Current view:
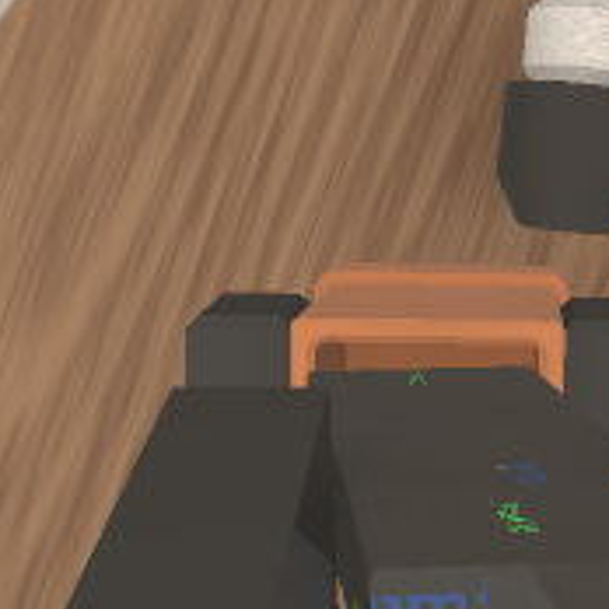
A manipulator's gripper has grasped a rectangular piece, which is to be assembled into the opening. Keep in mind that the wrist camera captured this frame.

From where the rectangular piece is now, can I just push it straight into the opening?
Not yet. Tilt the rectangular piece's tail end 8 degrees to the left, pivoting on its tip. Then guide it straight in.
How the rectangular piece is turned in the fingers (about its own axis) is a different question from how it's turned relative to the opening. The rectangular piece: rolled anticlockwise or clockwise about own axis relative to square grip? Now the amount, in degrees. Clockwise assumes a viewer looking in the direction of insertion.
0 degrees
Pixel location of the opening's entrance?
x=426, y=392
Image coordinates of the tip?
x=421, y=413
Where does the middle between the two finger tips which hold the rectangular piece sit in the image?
x=510, y=514
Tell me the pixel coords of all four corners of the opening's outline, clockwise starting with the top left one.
x=314, y=342, x=540, y=346, x=538, y=441, x=314, y=437
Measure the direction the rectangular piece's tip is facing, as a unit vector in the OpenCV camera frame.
[-0.14, -0.17, 0.97]
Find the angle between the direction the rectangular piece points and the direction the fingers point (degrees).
13
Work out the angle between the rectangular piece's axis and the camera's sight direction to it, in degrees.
10
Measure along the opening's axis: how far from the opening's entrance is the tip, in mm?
Unclear from nearly end-on: probably 0 to 15 mm. A look from the side would settle it.
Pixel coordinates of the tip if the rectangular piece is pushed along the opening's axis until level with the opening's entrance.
x=426, y=395
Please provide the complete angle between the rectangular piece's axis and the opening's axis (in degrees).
8
